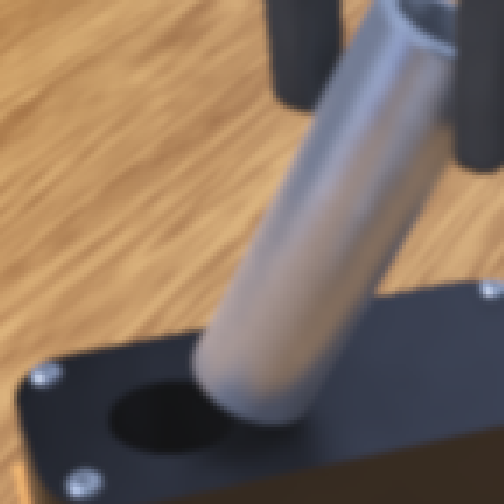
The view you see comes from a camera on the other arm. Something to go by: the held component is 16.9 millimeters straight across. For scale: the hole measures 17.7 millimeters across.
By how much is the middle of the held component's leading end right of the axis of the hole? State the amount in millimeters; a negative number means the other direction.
11
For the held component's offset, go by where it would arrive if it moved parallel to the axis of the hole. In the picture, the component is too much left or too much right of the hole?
Too much right
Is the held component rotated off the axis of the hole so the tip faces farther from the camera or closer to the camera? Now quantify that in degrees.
farther, 9°
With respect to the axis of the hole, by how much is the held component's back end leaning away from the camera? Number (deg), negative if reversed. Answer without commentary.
-9
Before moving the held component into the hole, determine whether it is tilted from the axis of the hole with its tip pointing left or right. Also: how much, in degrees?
left, 23°
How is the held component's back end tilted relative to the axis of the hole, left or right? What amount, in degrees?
right, 23°
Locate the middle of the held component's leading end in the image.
(252, 377)
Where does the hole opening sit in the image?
(173, 415)
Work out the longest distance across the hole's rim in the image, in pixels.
130 px
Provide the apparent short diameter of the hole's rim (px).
75 px
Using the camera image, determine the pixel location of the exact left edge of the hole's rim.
(107, 418)
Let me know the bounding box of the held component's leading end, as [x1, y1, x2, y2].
[194, 333, 310, 424]
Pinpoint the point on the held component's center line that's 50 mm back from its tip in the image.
(419, 70)
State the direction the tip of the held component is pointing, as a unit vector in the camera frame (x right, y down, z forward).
[-0.38, 0.69, 0.61]
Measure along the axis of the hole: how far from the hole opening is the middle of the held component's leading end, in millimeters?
5 mm
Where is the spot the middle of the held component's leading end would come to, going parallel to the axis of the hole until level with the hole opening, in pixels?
(253, 405)
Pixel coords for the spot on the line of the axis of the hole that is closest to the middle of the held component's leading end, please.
(171, 387)
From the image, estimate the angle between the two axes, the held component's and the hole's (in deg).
25°
